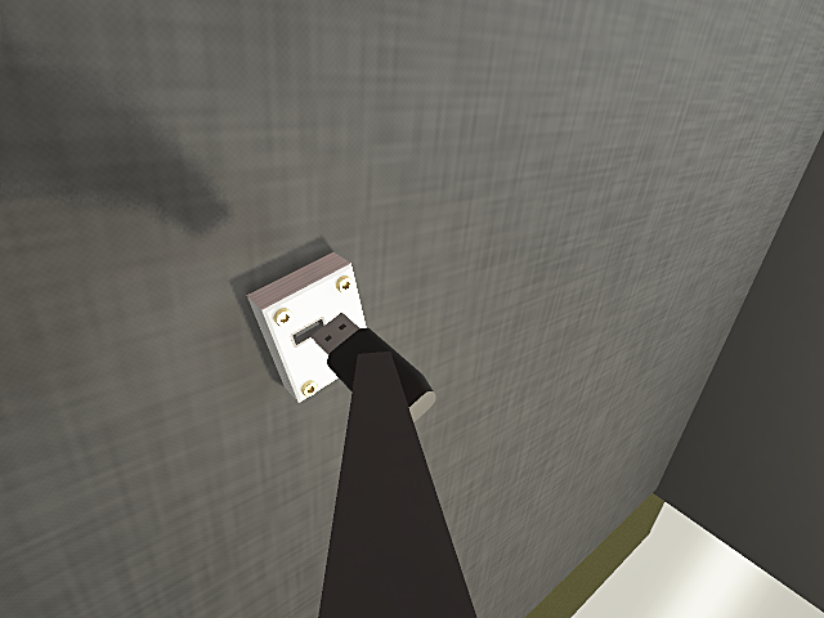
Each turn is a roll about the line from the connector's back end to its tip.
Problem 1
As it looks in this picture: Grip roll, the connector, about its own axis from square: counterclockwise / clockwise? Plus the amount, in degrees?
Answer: Counterclockwise, 20.2°

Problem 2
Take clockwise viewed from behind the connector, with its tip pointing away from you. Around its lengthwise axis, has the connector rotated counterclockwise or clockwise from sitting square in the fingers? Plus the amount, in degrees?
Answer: Counterclockwise, 20.2°

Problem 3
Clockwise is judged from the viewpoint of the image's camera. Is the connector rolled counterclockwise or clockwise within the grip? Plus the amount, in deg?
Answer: Counterclockwise, 20.2°

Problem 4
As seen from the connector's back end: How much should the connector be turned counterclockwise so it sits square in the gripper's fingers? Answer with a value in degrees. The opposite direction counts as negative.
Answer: -20.2
